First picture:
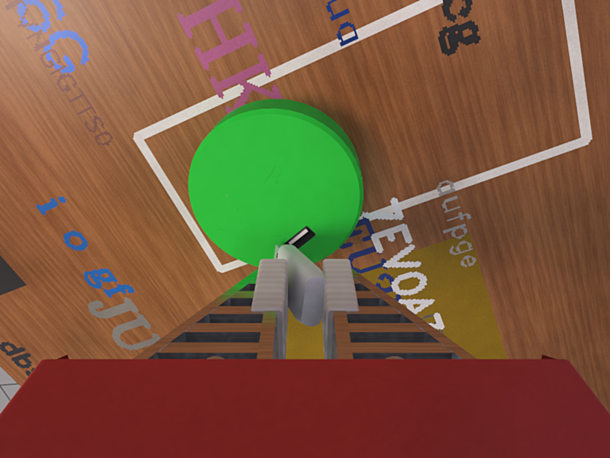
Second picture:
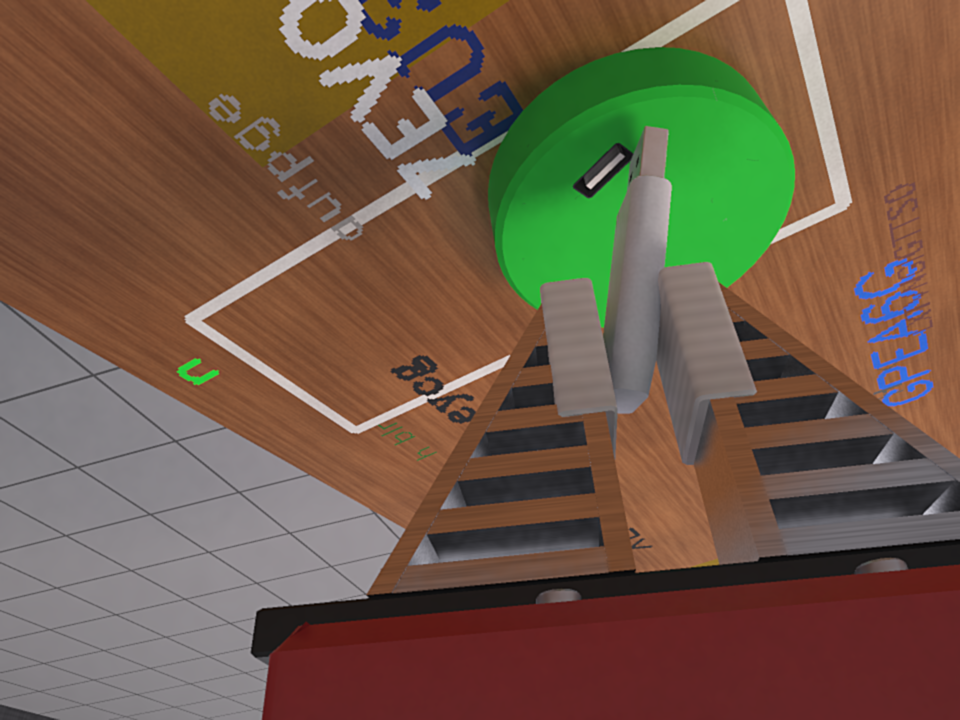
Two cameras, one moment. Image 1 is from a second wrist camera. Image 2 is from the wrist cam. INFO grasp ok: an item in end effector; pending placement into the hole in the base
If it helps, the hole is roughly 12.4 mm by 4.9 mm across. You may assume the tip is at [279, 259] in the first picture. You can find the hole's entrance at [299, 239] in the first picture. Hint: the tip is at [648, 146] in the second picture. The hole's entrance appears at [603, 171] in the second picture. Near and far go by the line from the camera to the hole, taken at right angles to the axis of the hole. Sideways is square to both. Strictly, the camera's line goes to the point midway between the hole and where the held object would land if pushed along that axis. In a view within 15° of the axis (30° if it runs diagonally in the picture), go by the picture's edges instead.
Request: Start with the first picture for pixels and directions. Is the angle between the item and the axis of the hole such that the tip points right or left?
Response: Left
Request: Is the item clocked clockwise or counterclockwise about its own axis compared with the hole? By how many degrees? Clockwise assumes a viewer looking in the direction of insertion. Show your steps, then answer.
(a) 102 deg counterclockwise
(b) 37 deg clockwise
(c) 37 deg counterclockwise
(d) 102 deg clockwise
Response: Across its tip, its midline runs from [277, 274] to [281, 244]
Matched to the hole, that would run from [268, 270] to [289, 248]
So it's rolled about 37° counterclockwise
=> c
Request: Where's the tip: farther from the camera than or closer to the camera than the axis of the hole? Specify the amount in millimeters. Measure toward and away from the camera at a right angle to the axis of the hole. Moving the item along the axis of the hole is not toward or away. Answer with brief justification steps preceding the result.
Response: The first picture: tip at [279, 259], hole at [299, 239]
The second picture: tip at [648, 146], hole at [603, 171]
Let g be the gap along the axis, d the offset away from the first picture's camera, and s the offset to the right in the first picture
s ≈ -6.8 mm
In the first picture it looks 8.9 mm out along the axis: 0.51 g + 0.86 d + 0.03 s = 8.9
In the second picture it looks -1.1 mm out along the axis: 0.61 g - 0.72 d - 0.33 s = -1.1
Solving: g = 4.1 mm, d = 8.1 mm
=> Farther, 8.1 mm
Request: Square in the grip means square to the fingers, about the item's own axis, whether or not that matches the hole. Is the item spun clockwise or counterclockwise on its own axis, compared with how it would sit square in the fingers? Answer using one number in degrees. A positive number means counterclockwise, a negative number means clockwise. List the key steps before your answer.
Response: Across its tip, its midline runs from [277, 274] to [281, 244]
Square in the fingers, that would run from [279, 274] to [279, 244]
So it's rolled about 8° clockwise
=> -8
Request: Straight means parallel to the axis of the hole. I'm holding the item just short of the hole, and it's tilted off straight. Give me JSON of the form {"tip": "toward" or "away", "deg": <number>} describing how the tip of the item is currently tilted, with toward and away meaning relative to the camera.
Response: {"tip": "away", "deg": 22}
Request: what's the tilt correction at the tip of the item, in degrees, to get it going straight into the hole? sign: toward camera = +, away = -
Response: +22°
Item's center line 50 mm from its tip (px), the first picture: [312, 299]
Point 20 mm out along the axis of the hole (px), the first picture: [296, 267]
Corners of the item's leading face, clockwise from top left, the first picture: [275, 244], [286, 245], [282, 274], [271, 273]
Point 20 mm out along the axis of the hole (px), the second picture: [625, 234]
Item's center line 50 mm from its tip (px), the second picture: [623, 393]
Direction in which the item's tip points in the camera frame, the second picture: [0.16, -0.93, 0.31]
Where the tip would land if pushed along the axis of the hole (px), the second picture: [643, 134]
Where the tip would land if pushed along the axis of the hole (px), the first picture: [280, 253]
